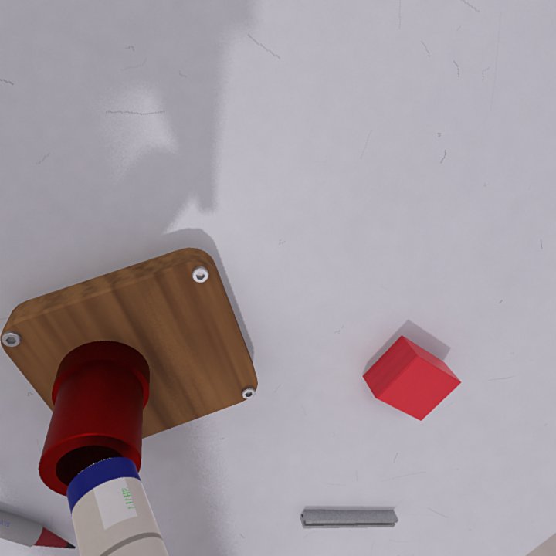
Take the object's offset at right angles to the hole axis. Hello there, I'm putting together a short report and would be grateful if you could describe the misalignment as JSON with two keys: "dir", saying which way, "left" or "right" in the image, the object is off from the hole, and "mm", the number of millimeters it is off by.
{"dir": "right", "mm": 3.3}

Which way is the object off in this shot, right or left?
It's off to the right.

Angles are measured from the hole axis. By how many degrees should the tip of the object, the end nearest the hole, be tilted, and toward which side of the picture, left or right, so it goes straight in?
19° to the right

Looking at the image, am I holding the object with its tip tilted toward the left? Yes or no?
Yes

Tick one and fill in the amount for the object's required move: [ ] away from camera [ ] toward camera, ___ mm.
Away from camera, 4.3 mm

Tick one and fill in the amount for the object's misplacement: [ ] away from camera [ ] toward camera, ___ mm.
Toward camera, 4.3 mm

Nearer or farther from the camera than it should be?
nearer

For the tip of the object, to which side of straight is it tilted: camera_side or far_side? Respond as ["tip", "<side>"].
["tip", "camera_side"]
